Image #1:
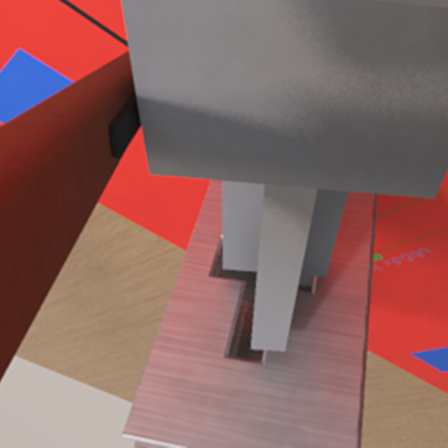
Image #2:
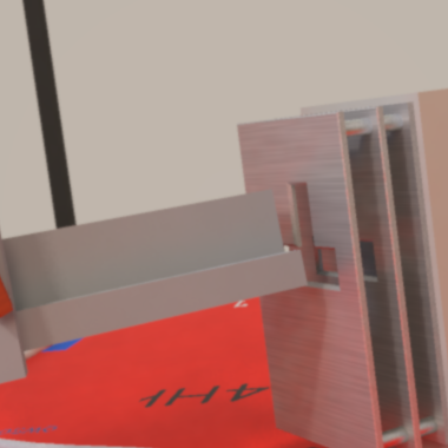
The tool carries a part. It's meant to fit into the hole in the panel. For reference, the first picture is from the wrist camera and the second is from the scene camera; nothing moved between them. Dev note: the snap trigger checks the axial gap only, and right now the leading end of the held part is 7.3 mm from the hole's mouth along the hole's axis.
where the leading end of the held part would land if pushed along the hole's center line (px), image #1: (273, 299)
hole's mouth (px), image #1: (258, 297)

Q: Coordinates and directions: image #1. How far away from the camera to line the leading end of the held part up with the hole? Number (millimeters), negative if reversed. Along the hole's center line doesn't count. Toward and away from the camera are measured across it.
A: 1

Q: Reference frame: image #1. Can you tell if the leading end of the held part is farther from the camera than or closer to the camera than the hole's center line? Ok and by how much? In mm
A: 1 mm closer

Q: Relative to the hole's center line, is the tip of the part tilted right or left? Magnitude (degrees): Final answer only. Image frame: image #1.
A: 5 degrees left
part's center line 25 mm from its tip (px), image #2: (202, 253)
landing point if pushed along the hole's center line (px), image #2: (294, 234)
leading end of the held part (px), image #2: (275, 238)
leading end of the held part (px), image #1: (273, 289)
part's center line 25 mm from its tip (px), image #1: (278, 247)

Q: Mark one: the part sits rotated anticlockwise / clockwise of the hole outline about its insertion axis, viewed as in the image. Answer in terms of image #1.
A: anticlockwise
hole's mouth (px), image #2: (302, 234)
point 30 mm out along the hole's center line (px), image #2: (219, 251)
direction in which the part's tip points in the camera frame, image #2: [0.90, -0.17, 0.41]
